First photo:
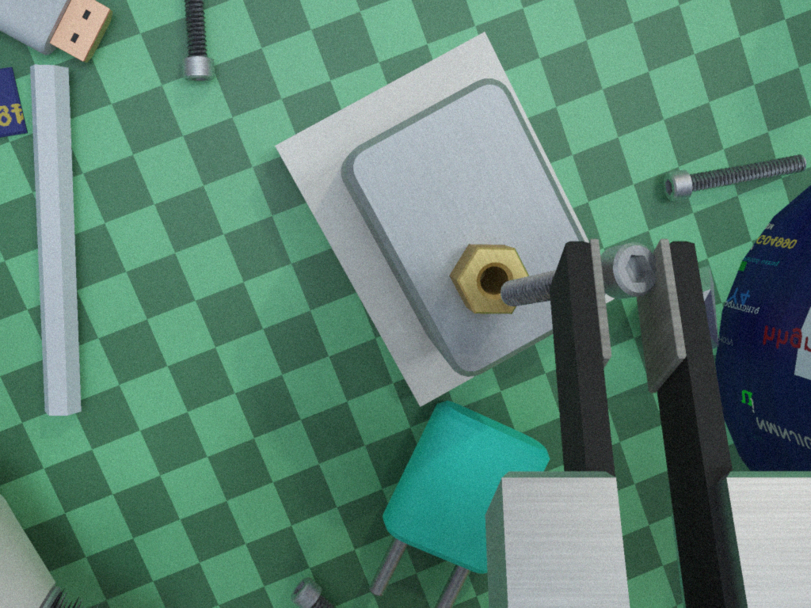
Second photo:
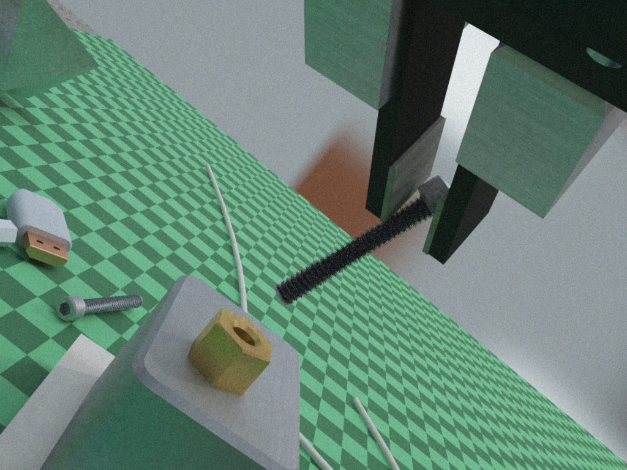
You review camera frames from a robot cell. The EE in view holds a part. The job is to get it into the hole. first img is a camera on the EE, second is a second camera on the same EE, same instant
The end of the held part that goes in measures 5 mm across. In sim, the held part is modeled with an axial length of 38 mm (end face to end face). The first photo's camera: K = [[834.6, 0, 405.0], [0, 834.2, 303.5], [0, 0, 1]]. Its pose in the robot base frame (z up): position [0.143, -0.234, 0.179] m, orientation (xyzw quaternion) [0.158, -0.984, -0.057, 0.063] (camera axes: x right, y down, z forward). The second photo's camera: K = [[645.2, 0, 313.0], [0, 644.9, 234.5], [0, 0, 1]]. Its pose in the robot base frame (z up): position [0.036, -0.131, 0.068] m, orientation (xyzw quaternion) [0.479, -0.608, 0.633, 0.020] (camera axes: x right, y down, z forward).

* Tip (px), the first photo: (511, 293)
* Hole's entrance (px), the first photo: (495, 281)
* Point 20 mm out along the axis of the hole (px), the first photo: (519, 293)
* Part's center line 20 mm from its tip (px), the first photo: (570, 282)
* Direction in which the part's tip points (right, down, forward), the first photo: [-0.36, 0.08, 0.93]
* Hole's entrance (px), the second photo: (246, 333)
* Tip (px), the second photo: (280, 296)
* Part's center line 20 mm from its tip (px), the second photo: (369, 241)
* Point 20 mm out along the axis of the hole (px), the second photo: (310, 257)
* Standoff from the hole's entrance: 11 mm
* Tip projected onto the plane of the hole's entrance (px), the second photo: (246, 336)
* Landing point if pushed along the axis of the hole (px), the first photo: (499, 287)

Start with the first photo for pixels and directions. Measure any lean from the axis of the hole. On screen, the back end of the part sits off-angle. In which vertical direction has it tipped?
Up

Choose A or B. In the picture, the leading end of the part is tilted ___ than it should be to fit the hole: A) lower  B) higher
A

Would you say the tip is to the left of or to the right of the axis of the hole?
Right

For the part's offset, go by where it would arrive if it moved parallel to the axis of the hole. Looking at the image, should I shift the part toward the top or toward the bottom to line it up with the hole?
Shift it toward the top of the image.

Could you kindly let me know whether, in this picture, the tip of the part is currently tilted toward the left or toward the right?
The tip is tilted toward the left.

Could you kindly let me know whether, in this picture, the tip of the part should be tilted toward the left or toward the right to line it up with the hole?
The tip should be tilted toward the right.
